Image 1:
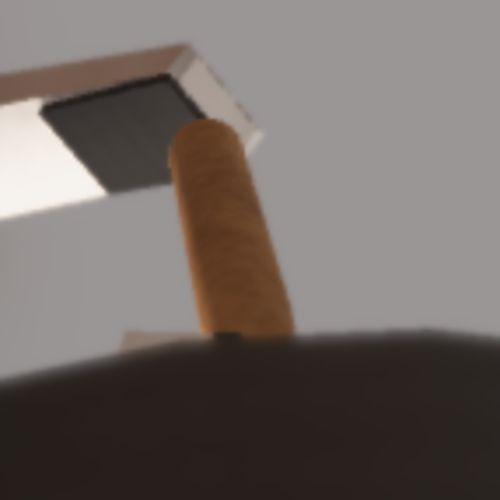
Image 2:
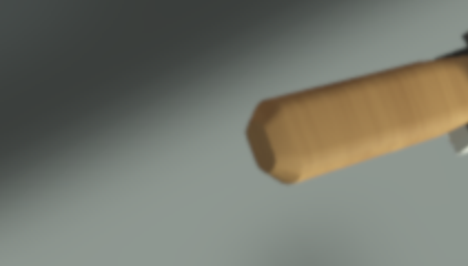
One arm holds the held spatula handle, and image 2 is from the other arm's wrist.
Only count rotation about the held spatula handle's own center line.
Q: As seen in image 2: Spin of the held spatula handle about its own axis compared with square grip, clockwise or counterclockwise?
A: Clockwise
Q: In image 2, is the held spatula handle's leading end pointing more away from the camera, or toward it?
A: Toward
